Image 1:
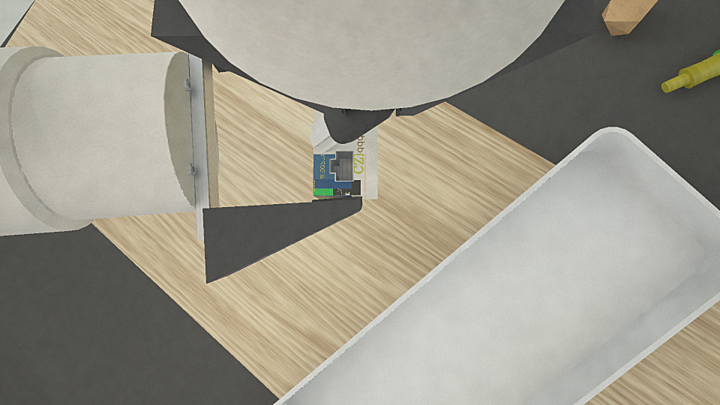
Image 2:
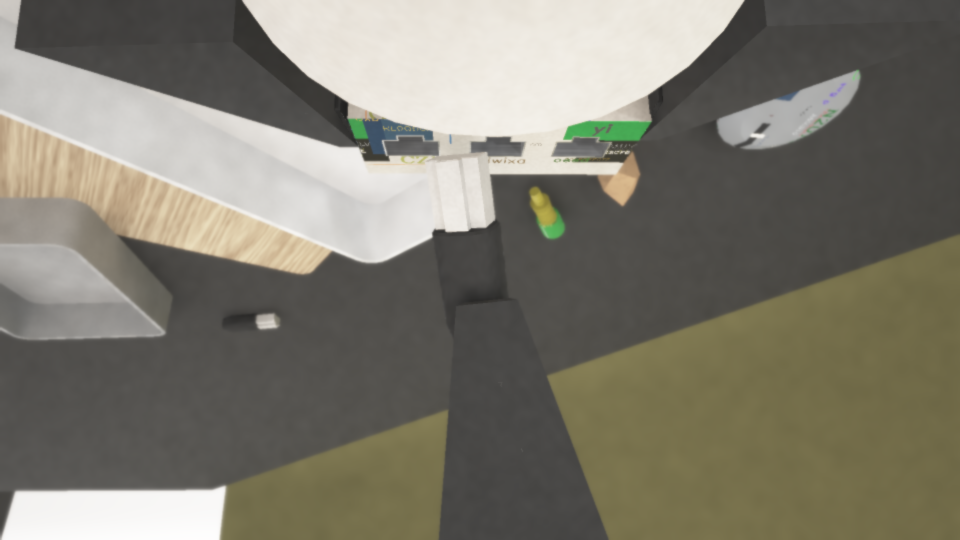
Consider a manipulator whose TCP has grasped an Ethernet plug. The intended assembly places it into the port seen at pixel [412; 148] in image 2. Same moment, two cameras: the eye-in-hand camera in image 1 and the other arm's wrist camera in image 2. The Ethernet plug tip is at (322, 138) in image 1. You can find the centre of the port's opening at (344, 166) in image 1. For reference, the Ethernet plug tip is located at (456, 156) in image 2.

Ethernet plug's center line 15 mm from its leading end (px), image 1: (340, 124)
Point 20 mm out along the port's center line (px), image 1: (340, 156)
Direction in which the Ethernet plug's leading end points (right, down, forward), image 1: [-0.52, 0.20, 0.83]
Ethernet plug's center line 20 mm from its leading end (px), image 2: (468, 247)
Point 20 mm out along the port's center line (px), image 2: (410, 232)
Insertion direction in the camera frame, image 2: [-0.02, -0.97, 0.25]
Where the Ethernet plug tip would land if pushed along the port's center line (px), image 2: (456, 130)
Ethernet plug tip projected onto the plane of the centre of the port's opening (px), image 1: (324, 142)
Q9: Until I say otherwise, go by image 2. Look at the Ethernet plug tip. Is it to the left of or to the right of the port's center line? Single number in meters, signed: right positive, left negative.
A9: 0.0096
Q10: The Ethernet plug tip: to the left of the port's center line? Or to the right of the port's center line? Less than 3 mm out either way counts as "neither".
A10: Right
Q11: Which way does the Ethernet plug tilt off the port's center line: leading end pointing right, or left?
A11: Left
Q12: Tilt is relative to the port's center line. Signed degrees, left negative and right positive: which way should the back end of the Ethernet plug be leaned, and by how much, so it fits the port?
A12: -9°
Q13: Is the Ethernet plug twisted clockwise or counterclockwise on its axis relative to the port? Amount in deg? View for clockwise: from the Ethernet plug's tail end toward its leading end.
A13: 23 degrees counterclockwise
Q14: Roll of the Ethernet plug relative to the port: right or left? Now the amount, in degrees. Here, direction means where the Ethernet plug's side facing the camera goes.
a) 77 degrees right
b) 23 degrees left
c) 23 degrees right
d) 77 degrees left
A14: b
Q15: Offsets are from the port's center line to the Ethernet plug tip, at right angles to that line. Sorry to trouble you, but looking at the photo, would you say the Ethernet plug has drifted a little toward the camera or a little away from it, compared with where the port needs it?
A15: toward
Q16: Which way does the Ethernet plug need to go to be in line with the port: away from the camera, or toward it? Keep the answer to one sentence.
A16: It needs to go away from the camera.
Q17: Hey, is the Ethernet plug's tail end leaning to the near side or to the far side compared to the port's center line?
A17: Far side
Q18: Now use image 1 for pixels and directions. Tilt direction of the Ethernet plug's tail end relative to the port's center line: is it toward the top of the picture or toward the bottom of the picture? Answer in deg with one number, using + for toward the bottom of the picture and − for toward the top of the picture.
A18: -8
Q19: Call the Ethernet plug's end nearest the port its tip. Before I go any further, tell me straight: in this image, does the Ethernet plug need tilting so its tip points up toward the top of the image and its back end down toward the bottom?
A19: Yes
